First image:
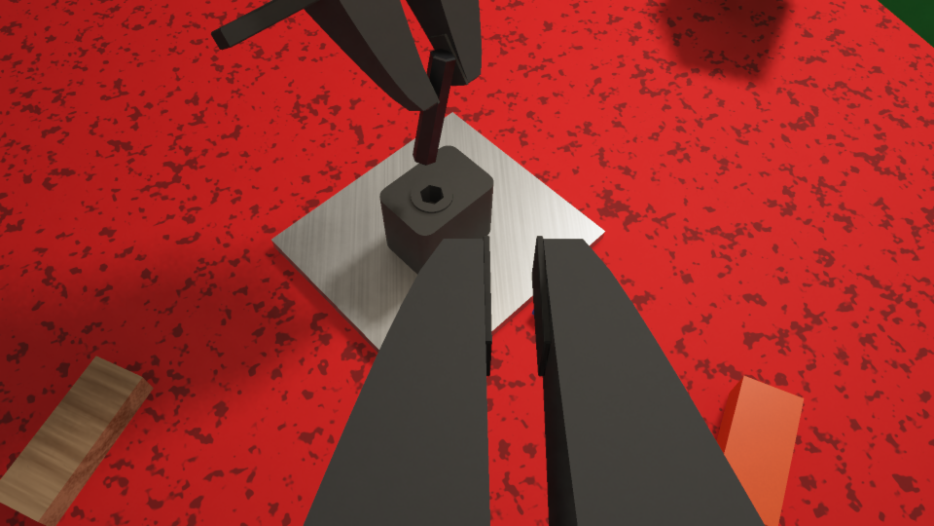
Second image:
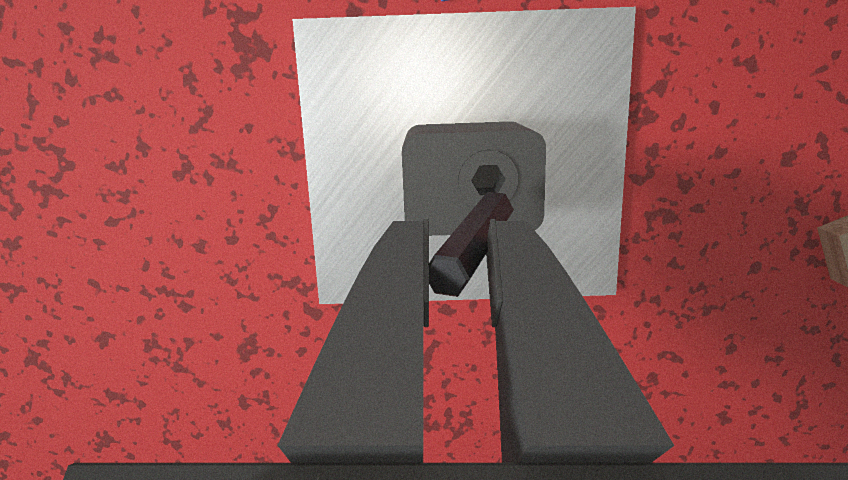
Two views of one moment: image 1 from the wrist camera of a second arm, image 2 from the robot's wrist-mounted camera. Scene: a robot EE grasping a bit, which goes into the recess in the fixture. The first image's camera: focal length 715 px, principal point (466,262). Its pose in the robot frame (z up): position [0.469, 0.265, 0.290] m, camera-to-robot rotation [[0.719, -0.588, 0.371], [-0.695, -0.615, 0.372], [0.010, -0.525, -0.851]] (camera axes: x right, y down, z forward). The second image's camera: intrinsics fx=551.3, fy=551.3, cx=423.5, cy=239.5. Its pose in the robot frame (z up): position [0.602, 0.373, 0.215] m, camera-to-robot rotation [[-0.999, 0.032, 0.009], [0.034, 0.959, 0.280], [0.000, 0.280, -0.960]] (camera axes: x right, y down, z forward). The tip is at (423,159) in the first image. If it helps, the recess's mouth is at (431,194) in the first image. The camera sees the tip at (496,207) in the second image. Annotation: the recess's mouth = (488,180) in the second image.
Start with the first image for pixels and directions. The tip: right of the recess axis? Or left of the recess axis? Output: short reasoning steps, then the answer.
Tip at (423,159), recess at (431,194)
Gap along the axis ≈ 18.8 mm
Pushed straight in, it lands at (425,189)
Its miss has a component of 5.9 px left
Scale that way ≈ 2.43 px/mm
Offset = 5.9 / 2.43 = 2.4 mm
Answer: Left

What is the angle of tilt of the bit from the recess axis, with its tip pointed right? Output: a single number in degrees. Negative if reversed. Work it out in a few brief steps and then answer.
Tip at (423,159)
30 mm back along its center line: (436,90)
If it were straight, that would be at (420,104)
The difference has a component of 17.2 px right
At about 2.78 px/mm, that's 17.2 / 2.78 = 6.2 mm
Its back end leans asin(6.2 / 30) = 12° that way, so its tip points left
Answer: -12

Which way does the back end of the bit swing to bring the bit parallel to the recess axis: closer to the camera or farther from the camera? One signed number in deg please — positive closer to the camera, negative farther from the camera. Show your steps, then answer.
Tip at (423,159)
30 mm back along its center line: (436,90)
If it were straight, that would be at (420,104)
The difference has a component of 17.2 px farther from the camera
At about 2.03 px/mm, that's 17.2 / 2.03 = 8.5 mm
Its back end leans asin(8.5 / 30) = 16° that way, so its tip points closer to the camera
Answer: 16

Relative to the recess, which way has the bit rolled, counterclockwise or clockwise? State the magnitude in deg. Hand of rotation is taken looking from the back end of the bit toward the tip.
Clockwise, 2°

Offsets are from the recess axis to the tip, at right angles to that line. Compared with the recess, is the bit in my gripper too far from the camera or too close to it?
It's too far from the camera.
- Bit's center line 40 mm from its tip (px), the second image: (451,268)
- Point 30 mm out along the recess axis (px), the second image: (502,202)
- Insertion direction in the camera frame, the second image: [0.00, -0.28, 0.96]
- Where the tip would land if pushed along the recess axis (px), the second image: (488,193)
